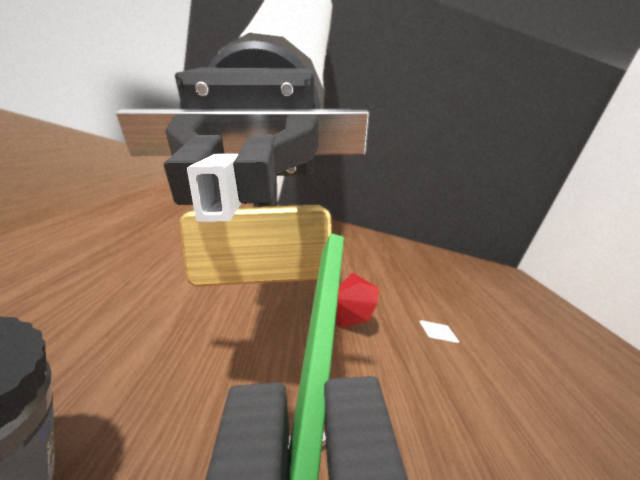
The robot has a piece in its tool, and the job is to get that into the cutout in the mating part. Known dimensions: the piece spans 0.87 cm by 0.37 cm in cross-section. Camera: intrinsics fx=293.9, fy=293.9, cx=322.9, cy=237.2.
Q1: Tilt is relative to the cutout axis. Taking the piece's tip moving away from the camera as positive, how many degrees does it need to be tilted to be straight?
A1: 26°

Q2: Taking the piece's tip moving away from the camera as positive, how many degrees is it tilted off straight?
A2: -26°

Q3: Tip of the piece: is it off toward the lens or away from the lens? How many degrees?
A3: Toward the lens, 26°

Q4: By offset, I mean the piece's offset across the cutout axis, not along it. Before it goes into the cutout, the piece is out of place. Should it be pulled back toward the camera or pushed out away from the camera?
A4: Pulled back

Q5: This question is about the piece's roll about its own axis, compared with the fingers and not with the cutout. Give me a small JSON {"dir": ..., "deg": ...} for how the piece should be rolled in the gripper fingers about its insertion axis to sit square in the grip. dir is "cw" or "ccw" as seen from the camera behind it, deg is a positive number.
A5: {"dir": "ccw", "deg": 14}

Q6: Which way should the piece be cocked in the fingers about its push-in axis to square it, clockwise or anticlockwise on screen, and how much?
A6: anticlockwise, 14°

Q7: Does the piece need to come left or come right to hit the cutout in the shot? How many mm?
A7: Left, 32.2 mm

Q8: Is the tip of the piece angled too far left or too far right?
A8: Too far right

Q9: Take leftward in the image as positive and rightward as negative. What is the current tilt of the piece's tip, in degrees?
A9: -4°

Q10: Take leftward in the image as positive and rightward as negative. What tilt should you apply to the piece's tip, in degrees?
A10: 4°

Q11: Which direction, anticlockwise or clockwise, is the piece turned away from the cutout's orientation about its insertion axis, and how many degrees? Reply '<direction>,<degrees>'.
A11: clockwise,16

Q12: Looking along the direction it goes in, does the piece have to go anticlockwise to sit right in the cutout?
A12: Yes

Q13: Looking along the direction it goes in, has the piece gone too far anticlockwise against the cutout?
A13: No
